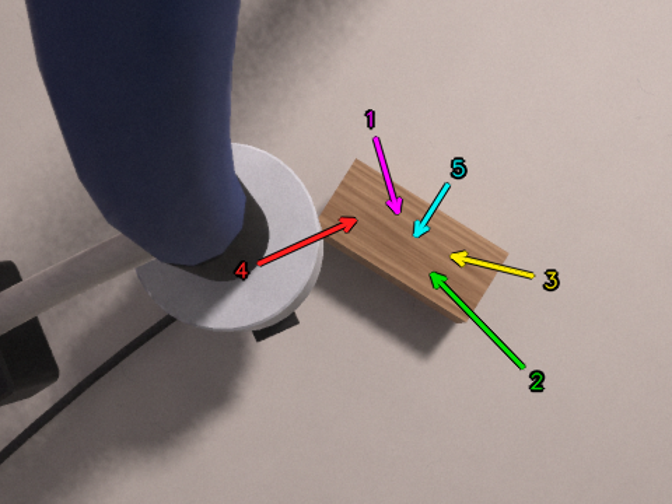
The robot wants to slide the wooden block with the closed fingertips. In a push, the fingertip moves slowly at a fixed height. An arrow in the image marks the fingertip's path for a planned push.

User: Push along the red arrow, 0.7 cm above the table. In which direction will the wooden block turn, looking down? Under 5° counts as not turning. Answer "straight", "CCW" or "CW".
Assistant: CW
